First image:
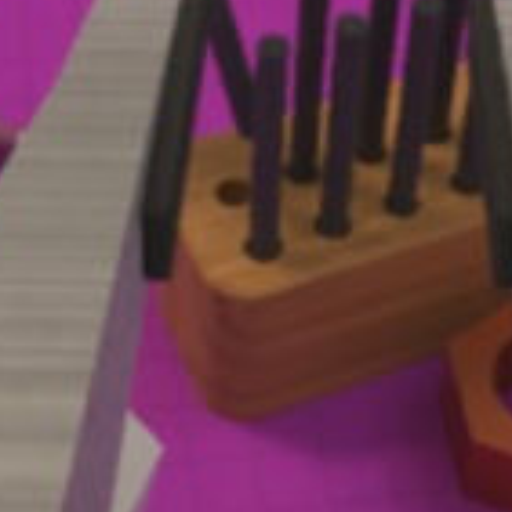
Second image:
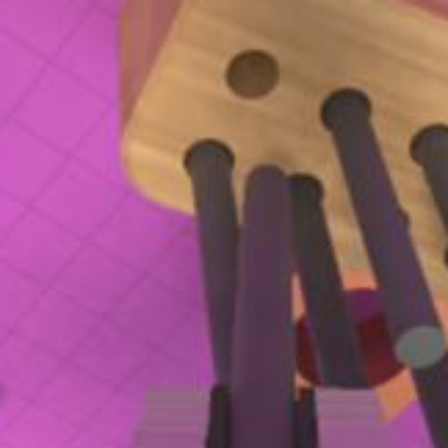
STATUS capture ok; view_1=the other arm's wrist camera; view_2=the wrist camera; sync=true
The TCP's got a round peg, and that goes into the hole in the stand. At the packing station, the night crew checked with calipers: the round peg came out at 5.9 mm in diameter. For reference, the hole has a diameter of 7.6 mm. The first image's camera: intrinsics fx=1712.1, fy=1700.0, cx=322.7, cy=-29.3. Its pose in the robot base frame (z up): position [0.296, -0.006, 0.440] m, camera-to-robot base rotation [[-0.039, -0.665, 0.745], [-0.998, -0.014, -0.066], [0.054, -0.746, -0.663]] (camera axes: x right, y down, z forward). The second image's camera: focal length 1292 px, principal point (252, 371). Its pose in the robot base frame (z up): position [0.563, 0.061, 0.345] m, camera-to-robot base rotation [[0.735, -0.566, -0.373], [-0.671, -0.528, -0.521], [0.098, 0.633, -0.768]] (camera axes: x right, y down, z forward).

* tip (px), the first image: (252, 128)
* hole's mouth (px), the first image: (233, 192)
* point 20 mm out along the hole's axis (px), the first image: (235, 123)
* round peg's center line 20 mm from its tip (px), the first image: (227, 50)
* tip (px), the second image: (266, 185)
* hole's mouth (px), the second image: (252, 75)
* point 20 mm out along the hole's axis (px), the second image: (268, 146)
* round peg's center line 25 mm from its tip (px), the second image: (265, 256)
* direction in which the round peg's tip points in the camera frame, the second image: [0.02, -0.44, 0.90]
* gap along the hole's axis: 22 mm
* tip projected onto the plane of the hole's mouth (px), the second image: (250, 104)
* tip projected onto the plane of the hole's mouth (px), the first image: (249, 205)
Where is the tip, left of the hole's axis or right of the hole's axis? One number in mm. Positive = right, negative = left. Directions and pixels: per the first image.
+3
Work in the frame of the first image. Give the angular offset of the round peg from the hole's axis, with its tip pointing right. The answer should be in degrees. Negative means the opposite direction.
+14
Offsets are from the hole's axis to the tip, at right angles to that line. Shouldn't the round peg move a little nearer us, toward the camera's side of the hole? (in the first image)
No
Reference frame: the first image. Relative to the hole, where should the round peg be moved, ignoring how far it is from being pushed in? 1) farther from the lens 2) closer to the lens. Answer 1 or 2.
1
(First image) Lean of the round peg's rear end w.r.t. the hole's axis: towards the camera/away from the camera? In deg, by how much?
4° away
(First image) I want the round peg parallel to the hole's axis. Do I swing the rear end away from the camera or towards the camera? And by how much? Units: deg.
4° towards
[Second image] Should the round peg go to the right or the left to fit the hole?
It should go to the right.
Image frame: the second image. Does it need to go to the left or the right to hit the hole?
right
